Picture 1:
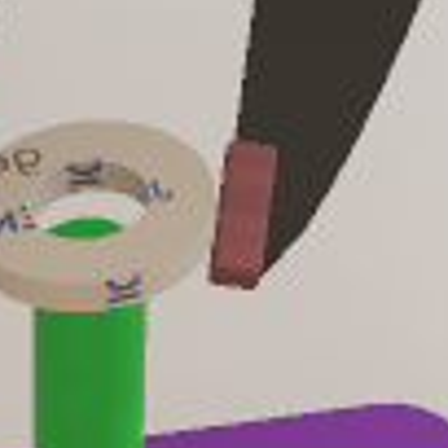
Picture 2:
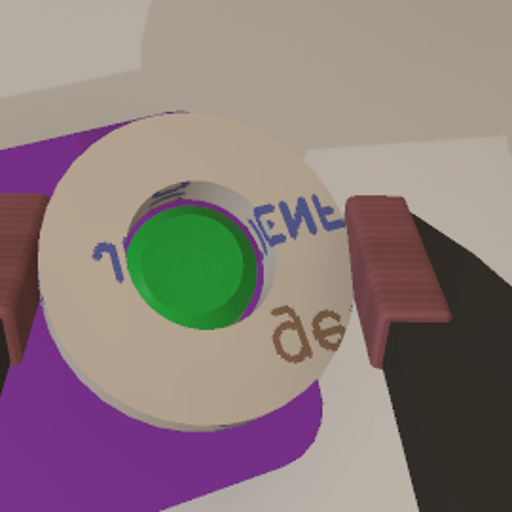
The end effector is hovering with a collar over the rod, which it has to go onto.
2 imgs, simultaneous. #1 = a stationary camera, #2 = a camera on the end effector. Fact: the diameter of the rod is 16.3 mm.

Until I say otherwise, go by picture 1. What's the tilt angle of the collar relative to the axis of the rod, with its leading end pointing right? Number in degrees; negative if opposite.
6
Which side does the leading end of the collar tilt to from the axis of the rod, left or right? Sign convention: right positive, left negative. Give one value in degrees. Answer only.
6
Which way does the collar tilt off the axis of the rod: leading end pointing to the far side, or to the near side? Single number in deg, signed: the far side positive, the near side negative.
0
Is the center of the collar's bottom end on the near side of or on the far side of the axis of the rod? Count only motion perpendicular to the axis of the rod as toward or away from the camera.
Far side
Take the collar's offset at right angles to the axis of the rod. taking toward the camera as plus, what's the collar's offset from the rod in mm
-1.1 mm
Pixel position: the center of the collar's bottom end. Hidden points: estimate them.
(91, 229)
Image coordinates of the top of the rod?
(90, 245)
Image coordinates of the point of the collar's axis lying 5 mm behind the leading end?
(88, 202)
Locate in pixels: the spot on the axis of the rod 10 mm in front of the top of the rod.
(90, 189)
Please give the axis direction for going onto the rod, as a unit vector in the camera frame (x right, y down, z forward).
[0.00, 0.77, 0.63]
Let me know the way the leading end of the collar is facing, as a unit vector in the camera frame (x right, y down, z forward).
[0.10, 0.77, 0.63]
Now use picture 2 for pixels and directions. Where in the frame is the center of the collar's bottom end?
(193, 266)
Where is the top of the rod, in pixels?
(192, 262)
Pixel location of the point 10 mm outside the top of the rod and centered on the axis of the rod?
(200, 233)
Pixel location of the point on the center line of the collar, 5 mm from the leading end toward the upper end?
(201, 252)
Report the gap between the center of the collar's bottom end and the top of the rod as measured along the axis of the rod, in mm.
1.9 mm
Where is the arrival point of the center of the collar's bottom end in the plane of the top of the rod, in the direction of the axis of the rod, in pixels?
(192, 271)
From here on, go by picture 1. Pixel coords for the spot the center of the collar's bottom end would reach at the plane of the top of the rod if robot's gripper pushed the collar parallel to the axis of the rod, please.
(91, 240)
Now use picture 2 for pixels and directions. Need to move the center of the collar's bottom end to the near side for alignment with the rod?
No
